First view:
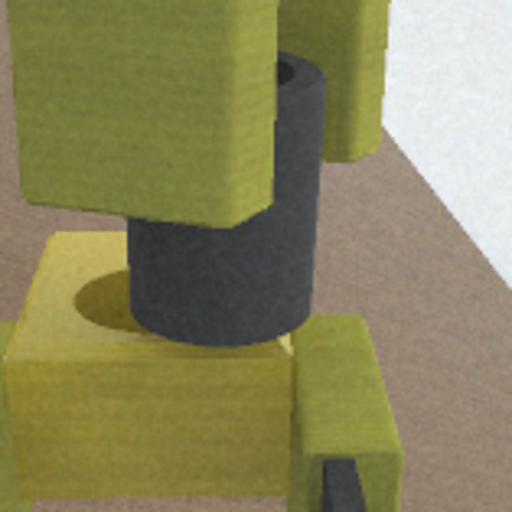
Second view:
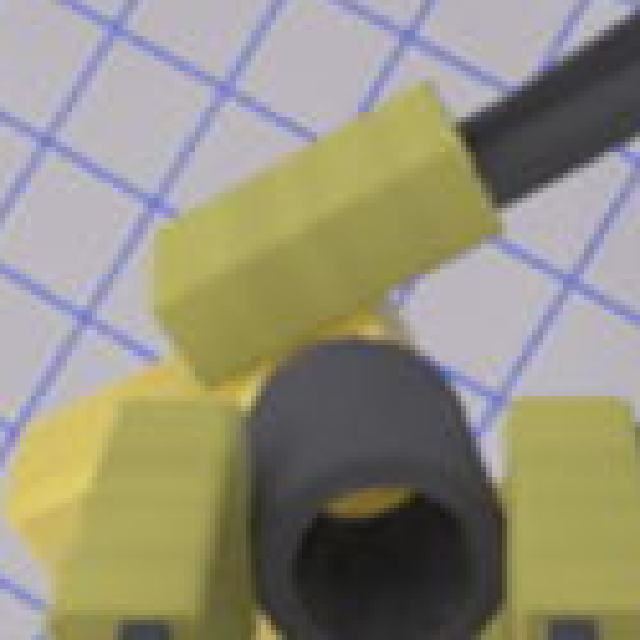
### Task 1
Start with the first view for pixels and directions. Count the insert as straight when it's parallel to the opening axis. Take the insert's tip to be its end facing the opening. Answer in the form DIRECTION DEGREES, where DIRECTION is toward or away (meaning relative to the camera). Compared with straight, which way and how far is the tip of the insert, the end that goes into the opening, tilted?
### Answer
away 3.6
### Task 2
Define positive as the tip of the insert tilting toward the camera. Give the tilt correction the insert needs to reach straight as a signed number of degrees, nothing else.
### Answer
3.6
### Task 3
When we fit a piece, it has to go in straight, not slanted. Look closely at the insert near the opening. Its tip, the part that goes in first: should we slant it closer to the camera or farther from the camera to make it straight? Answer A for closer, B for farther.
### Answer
A
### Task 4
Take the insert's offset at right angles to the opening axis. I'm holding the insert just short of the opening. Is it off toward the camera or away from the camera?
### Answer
It's off toward the camera.
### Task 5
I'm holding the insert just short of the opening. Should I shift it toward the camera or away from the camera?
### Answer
I should shift it away from the camera.
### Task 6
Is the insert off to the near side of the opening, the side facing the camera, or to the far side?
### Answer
near
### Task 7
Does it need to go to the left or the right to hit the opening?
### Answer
left
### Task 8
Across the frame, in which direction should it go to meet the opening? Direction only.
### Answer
left
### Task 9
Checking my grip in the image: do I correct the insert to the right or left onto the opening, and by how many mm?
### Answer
Left, 6.8 mm
